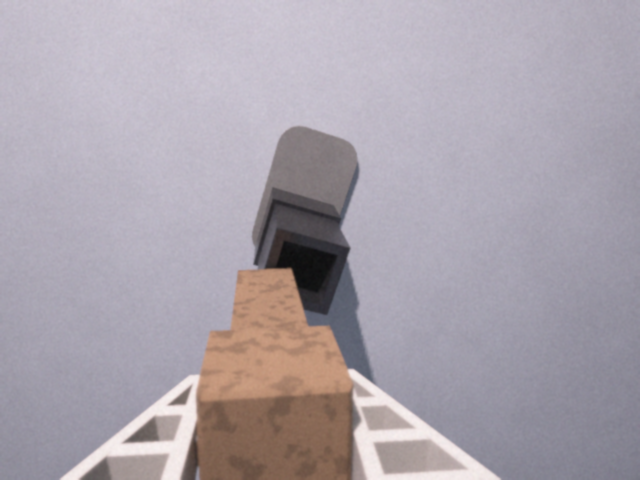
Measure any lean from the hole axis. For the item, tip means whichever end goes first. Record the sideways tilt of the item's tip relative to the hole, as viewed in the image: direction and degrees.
Left, 2°
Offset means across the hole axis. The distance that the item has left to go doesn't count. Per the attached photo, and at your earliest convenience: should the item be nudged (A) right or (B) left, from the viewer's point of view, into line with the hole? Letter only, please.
A
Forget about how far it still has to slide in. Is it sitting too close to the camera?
No
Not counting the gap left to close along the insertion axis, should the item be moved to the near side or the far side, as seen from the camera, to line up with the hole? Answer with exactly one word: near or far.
near
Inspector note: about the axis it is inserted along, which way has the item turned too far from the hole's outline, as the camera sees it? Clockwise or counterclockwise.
counterclockwise
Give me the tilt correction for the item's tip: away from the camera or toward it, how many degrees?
Toward the camera, 5°
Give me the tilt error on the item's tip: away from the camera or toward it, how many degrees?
Away from the camera, 5°
